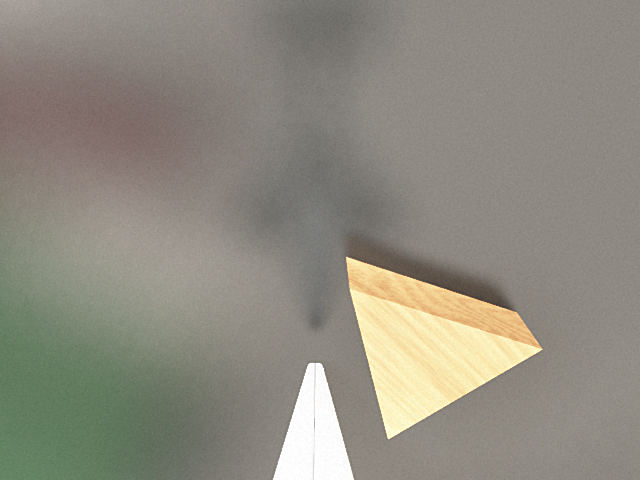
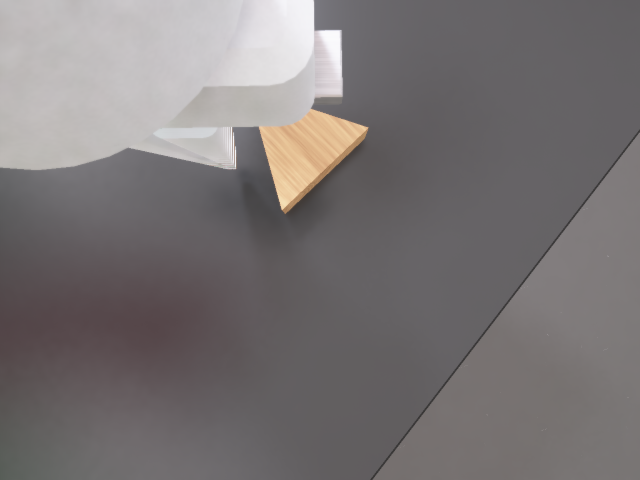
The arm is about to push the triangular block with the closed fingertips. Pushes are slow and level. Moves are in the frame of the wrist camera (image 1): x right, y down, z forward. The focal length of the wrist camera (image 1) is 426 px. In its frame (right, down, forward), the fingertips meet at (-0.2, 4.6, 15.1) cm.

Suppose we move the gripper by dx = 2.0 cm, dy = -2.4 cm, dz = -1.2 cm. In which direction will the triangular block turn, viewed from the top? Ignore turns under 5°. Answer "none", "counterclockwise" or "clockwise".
clockwise

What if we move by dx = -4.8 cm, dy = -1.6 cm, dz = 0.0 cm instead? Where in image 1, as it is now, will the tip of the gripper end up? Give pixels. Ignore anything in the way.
(181, 325)

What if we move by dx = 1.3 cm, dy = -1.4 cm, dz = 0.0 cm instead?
(352, 328)
